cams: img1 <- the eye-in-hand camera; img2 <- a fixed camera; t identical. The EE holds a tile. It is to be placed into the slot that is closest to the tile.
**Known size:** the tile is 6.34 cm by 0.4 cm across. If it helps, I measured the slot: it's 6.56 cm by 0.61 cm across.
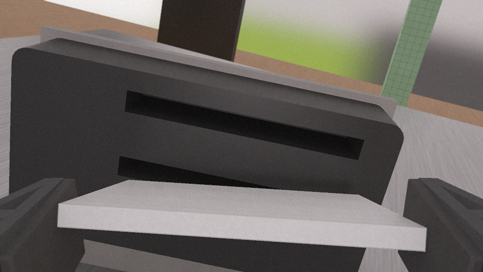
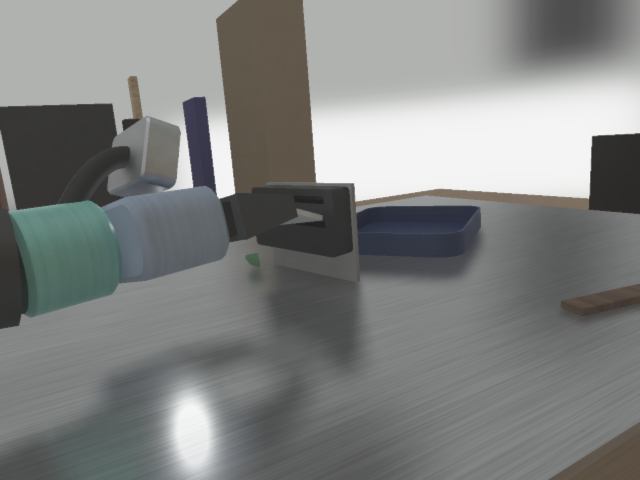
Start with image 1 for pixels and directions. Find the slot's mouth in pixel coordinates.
[230, 188]

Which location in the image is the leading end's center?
[242, 194]

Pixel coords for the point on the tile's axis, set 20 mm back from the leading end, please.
[242, 205]

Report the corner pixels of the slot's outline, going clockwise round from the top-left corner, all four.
[119, 155], [344, 202], [338, 220], [117, 175]

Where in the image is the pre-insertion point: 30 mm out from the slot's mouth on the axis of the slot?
[219, 248]

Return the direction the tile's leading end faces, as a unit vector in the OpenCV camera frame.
[0.01, 0.01, 1.00]

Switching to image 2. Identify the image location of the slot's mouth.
[298, 221]

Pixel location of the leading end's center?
[296, 220]

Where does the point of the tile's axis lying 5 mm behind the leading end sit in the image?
[292, 219]

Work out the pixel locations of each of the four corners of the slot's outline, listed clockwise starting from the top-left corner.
[274, 215], [324, 220], [325, 228], [274, 222]

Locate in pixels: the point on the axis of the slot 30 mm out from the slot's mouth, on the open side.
[271, 227]

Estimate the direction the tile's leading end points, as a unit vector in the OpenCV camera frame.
[0.73, 0.16, 0.67]

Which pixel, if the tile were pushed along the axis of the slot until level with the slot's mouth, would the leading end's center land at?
[301, 219]

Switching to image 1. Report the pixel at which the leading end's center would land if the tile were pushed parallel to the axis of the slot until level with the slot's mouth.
[243, 186]

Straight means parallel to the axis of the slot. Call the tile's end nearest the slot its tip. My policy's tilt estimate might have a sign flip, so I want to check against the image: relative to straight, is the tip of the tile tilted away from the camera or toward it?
The tip is tilted away from the camera.

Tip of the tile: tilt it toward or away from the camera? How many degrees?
Toward, 20°

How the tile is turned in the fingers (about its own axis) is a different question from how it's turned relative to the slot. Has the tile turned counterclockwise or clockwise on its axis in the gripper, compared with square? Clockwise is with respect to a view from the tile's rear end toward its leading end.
Clockwise

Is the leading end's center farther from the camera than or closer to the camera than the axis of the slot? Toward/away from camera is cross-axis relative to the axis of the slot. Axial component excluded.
Closer

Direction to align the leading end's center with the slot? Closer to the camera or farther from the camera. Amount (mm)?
1.4 mm farther

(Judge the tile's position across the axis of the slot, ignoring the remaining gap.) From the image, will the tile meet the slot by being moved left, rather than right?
Yes

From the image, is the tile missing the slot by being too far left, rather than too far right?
No

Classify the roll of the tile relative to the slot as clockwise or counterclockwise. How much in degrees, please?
8 degrees counterclockwise

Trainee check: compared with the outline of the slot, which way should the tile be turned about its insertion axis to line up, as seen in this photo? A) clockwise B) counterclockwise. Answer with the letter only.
A

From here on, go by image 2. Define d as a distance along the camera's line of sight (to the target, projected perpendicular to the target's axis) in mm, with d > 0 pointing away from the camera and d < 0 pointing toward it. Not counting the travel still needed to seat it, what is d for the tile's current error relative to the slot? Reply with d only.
-3.9

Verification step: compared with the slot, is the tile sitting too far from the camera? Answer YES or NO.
NO
